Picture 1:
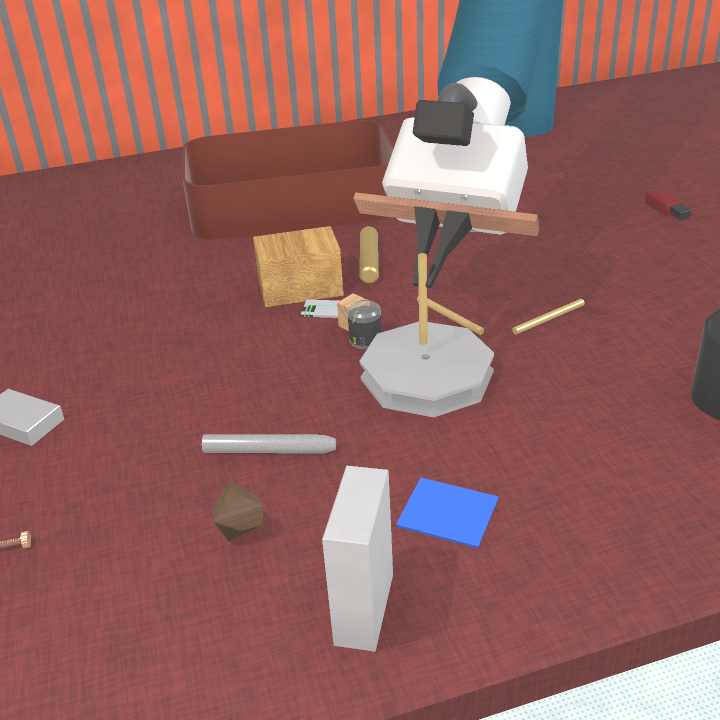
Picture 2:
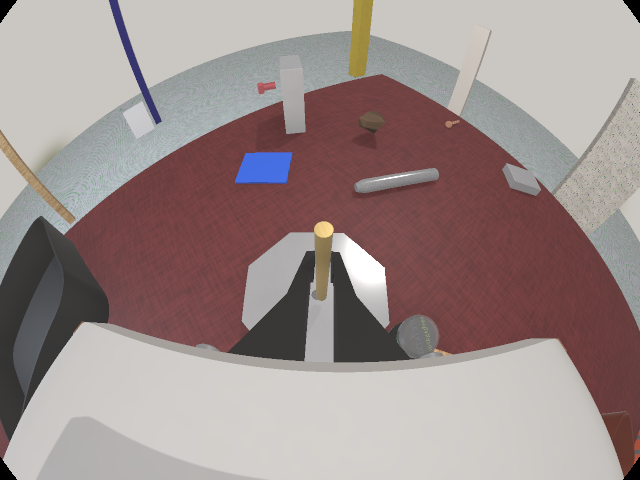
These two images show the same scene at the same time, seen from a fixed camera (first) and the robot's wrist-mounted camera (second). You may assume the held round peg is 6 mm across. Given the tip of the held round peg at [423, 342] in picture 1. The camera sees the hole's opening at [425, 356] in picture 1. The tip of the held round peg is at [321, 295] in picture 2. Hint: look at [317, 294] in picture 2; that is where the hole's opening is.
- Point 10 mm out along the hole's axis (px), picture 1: [425, 345]
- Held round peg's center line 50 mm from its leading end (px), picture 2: [322, 259]
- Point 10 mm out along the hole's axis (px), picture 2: [316, 289]
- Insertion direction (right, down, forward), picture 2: [0.00, 0.50, 0.87]
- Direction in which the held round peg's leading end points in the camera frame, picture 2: [0.00, 0.50, 0.87]
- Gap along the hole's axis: 9.8 mm
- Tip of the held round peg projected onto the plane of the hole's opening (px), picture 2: [321, 300]
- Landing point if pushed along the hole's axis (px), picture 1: [423, 353]

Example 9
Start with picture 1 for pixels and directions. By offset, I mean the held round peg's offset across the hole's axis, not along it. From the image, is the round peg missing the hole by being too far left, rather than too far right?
Yes

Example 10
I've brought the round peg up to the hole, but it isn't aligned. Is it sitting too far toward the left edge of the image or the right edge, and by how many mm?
The left edge, 1.5 mm

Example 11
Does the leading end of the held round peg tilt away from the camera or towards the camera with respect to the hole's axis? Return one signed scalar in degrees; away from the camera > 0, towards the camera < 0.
0

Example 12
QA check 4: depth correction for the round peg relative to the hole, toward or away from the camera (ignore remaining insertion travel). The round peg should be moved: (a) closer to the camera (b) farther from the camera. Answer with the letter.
a

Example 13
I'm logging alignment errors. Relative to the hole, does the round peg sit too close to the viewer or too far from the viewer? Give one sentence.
It sits too far from the viewer.
